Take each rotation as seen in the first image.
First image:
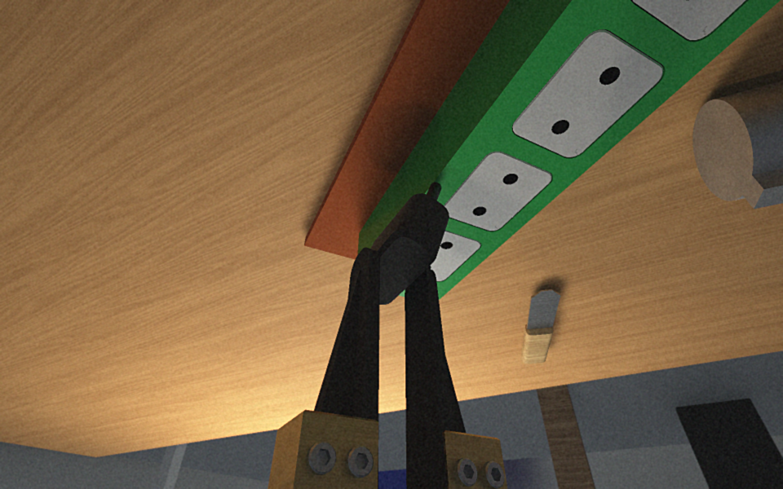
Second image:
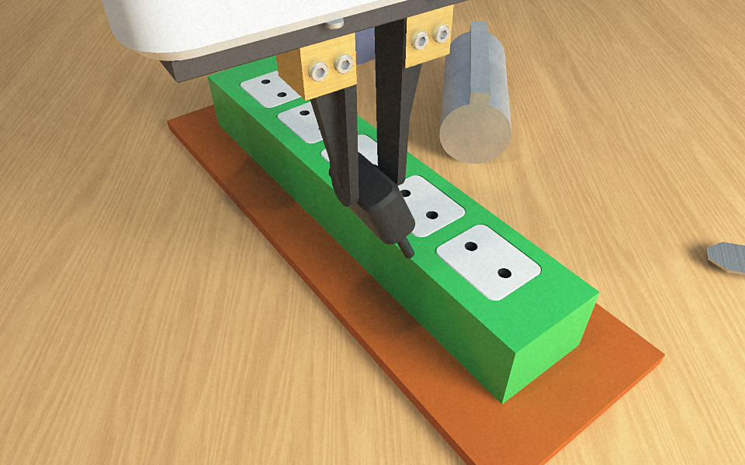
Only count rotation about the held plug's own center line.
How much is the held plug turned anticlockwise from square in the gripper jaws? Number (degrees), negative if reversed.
-1
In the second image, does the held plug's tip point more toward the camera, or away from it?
away
